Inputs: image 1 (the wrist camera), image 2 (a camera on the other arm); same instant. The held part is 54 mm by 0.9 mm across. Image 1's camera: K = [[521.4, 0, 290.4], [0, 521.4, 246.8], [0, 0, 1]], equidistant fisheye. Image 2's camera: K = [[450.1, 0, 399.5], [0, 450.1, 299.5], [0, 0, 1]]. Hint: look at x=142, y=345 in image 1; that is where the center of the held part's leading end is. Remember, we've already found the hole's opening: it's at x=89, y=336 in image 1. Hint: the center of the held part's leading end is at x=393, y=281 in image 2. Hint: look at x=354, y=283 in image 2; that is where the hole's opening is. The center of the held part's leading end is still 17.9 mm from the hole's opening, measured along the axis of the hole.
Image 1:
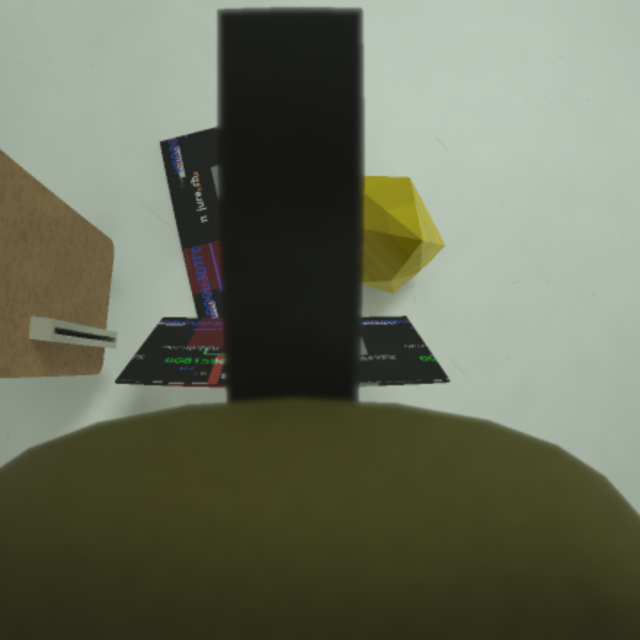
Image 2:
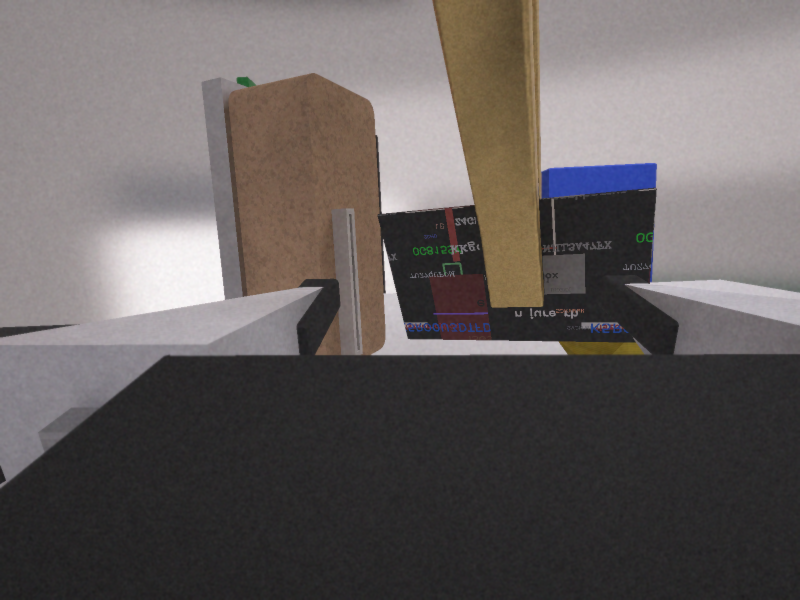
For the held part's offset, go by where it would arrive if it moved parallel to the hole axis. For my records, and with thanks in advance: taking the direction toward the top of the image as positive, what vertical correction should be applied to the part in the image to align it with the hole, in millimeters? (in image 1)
+1.2 mm

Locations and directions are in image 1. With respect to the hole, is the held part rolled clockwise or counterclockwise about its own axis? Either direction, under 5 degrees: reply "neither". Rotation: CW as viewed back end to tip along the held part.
counterclockwise

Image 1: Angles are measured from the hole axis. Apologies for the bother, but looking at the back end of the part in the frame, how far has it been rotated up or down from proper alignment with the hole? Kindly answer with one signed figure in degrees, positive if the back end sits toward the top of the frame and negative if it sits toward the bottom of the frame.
+4°

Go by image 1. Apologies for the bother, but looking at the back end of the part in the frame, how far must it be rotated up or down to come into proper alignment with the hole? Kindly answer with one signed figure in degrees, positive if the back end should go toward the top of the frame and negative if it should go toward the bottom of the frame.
-4°

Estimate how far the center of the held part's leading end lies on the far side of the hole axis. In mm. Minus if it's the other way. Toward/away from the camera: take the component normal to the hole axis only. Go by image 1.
-1.3

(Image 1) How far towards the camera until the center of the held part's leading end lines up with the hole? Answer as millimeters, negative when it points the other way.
-1.3

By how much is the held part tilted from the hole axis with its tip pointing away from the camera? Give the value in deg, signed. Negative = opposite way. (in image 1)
2

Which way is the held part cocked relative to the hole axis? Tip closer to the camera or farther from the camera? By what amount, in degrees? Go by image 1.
farther, 2 degrees
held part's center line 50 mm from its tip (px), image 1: x=306, y=347
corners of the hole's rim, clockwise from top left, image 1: x=56, y=327, x=114, y=337, x=114, y=342, x=55, y=333
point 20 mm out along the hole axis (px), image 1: x=149, y=342
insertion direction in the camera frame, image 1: [-1.00, -0.06, -0.02]
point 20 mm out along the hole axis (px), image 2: x=400, y=284
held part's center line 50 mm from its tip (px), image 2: x=530, y=276
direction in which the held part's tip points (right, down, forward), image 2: [-0.93, 0.02, 0.36]
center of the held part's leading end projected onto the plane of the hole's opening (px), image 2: x=353, y=280
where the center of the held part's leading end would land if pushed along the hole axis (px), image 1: x=87, y=339

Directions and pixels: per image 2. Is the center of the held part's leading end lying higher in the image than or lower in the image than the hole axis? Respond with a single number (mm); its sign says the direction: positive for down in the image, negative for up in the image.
-1.2
